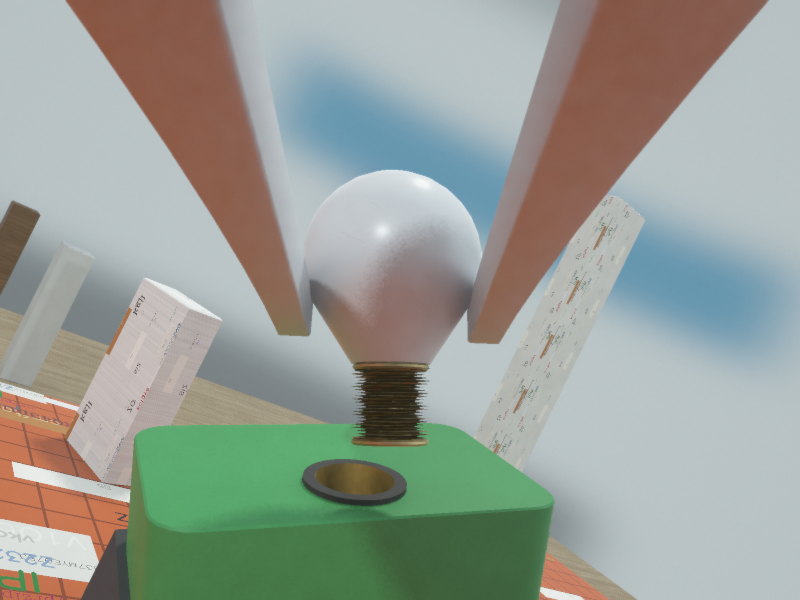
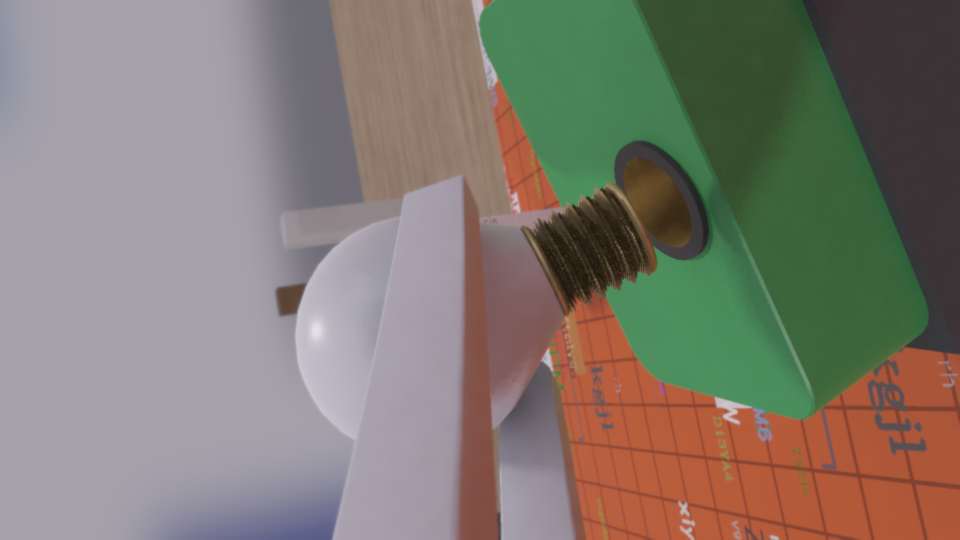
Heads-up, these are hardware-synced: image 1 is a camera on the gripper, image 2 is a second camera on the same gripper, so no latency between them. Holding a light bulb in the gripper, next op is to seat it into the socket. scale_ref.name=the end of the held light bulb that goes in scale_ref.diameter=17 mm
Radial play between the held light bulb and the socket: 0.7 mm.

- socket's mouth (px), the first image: (355, 478)
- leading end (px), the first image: (389, 444)
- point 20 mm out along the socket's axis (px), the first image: (365, 393)
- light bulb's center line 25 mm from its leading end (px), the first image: (391, 326)
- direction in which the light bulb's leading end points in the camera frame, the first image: [-0.01, 0.99, -0.14]
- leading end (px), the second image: (634, 225)
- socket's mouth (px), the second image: (656, 203)
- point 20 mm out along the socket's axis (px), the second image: (568, 256)
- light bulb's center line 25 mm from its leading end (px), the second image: (496, 294)
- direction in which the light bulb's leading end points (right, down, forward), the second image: [0.89, -0.45, -0.01]
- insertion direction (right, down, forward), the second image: [0.83, -0.49, 0.28]
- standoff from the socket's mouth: 12.6 mm
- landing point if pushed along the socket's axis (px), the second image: (692, 189)
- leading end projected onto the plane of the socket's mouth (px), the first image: (382, 501)

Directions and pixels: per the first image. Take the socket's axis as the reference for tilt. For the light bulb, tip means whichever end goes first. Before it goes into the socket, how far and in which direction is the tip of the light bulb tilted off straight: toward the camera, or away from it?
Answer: 16° toward the camera

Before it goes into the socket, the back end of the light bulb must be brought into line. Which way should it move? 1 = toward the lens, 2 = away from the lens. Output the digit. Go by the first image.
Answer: 1

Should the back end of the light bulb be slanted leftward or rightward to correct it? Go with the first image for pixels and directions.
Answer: It should be slanted rightward.

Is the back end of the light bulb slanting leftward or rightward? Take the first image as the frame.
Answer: It slants leftward.

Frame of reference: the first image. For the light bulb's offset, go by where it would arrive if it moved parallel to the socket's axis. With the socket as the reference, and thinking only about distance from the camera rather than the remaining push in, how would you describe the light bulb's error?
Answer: Closer to the camera than the target

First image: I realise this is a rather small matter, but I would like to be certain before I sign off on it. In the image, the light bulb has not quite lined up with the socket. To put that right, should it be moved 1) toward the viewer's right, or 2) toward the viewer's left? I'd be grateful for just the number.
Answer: 2

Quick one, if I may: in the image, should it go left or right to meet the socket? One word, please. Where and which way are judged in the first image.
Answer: left
